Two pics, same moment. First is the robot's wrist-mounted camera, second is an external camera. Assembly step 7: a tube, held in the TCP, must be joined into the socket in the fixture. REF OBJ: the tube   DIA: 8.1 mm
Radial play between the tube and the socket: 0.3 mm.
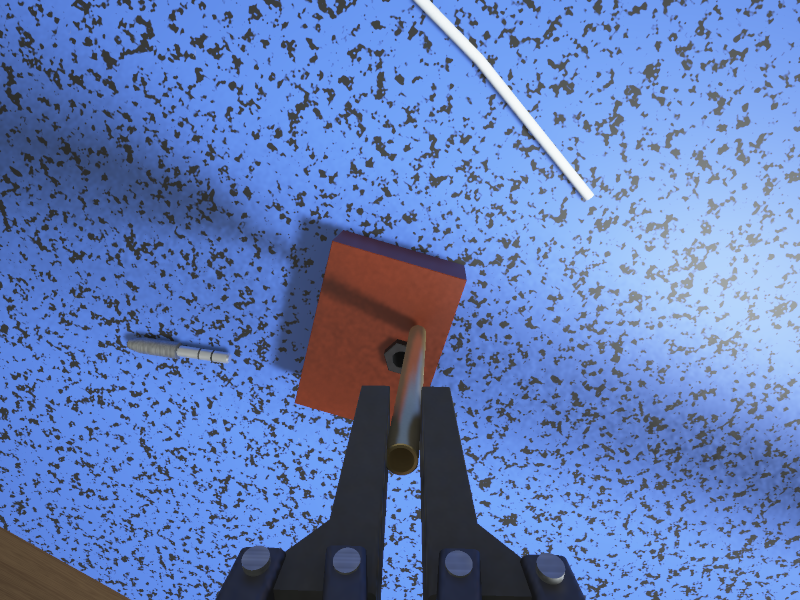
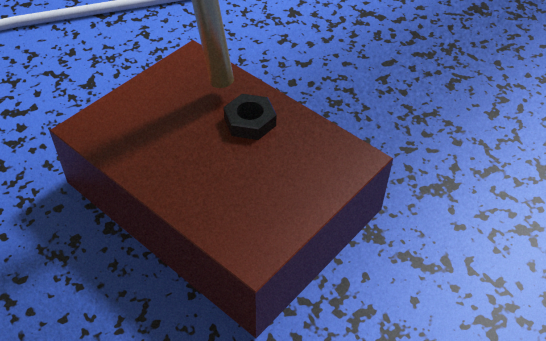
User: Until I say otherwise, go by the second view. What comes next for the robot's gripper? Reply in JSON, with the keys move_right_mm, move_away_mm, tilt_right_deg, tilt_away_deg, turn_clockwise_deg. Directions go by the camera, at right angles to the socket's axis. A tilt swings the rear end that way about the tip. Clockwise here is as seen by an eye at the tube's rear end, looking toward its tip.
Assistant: {"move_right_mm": 8.9, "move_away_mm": -14.0, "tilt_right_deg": 7, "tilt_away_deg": -5, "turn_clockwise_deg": 0}
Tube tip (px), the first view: (417, 333)
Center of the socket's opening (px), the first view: (401, 359)
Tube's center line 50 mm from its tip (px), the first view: (413, 367)
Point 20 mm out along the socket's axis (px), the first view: (397, 379)
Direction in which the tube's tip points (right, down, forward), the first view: [0.07, -0.18, 0.98]
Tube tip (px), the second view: (222, 80)
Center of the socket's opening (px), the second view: (249, 110)
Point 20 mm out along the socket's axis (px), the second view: (249, 61)
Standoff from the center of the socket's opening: 0.8 mm
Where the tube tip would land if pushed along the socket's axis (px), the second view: (222, 82)
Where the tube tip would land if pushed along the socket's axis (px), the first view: (417, 332)

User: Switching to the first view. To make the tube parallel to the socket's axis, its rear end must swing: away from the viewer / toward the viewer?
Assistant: Away

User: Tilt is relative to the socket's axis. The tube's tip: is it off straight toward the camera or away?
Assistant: Away, by 9°.
